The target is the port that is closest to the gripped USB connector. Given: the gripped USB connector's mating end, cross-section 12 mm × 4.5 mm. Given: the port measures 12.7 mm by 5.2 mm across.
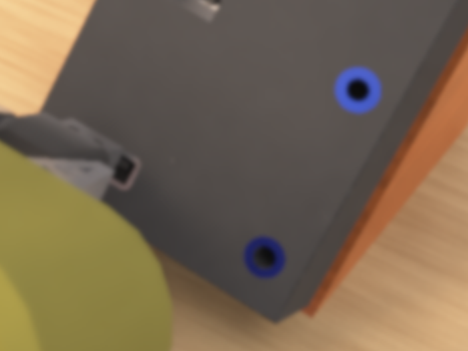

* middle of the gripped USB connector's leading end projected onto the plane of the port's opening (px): (99, 141)
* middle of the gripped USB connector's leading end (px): (93, 143)
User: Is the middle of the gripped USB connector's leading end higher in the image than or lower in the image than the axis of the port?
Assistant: higher
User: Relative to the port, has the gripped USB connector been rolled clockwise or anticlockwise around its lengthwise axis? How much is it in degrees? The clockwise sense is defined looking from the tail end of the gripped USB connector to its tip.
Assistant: anticlockwise, 2 degrees
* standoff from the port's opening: 3.1 mm
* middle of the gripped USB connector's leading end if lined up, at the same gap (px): (97, 159)
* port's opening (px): (103, 158)
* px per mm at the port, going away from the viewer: 4.9
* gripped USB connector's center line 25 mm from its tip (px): (36, 154)
